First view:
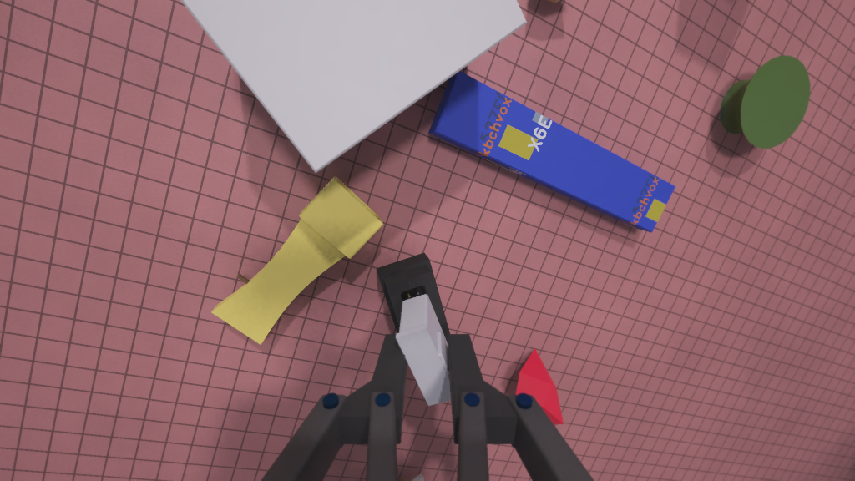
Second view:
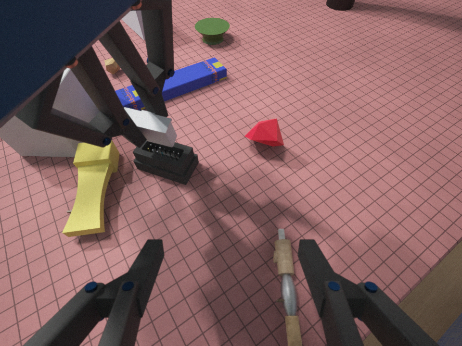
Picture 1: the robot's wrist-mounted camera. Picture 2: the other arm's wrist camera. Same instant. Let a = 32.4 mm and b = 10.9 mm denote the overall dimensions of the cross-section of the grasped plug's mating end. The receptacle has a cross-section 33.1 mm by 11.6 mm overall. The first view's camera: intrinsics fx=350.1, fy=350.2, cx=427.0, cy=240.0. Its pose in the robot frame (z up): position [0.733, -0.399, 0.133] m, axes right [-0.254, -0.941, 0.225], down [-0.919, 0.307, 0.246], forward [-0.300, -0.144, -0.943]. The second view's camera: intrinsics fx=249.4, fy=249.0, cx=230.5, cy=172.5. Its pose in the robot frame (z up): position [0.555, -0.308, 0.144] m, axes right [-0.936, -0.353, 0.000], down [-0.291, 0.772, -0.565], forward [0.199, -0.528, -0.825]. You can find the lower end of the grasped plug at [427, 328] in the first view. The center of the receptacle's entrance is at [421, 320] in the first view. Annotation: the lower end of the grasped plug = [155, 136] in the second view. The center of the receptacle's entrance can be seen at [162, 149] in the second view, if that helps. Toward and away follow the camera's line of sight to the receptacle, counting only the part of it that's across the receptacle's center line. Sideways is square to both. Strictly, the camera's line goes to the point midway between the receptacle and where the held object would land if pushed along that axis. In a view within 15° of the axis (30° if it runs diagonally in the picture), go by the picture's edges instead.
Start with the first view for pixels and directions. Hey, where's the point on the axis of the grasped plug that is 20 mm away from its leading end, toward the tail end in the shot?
[427, 362]

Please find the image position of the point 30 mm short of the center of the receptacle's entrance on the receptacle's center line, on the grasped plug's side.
[438, 356]

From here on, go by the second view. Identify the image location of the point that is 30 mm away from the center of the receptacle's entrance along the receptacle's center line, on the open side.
[153, 122]

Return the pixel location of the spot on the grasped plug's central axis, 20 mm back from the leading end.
[146, 122]

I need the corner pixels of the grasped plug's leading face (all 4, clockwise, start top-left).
[137, 125], [177, 135], [172, 147], [132, 137]

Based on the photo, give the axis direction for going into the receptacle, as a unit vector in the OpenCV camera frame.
[0.00, 0.56, 0.83]

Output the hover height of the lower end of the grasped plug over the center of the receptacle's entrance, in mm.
14 mm

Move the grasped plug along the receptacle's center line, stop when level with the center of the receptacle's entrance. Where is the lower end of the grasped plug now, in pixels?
[159, 148]

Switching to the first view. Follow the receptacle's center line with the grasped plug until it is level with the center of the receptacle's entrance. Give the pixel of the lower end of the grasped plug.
[420, 313]

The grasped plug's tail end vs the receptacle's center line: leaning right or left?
Left

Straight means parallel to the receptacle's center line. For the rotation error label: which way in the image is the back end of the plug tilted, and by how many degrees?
Left, 15°

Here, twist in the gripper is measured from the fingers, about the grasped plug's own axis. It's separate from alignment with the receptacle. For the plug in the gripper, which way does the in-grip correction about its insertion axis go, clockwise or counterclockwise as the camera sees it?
clockwise

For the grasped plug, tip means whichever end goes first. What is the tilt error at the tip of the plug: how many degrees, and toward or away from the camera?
3° toward the camera

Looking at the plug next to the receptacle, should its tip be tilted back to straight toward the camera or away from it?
Its tip should be tilted back away from the camera.

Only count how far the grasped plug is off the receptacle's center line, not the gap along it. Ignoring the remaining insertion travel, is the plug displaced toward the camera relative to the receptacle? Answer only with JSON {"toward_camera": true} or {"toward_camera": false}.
{"toward_camera": true}

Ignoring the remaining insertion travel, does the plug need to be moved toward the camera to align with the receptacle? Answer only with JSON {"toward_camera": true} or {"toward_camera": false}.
{"toward_camera": false}

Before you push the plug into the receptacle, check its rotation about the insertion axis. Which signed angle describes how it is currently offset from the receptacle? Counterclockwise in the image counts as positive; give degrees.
+5°

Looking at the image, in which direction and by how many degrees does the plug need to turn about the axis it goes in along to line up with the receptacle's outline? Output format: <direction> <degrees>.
clockwise 5

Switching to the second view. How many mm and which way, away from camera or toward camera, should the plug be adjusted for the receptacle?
3 mm toward the camera.

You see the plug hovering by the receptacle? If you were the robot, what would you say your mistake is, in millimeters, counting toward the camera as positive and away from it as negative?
-3 mm
